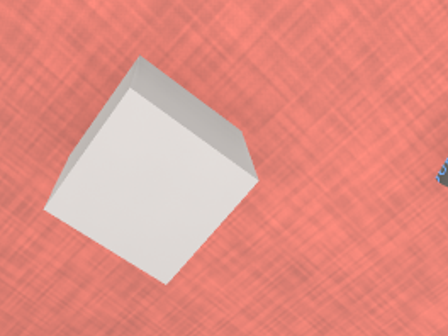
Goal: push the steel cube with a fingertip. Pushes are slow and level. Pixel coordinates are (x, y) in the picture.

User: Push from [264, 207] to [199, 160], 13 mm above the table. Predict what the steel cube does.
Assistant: It slides, and turns counterclockwise by about 25° (seen from above).
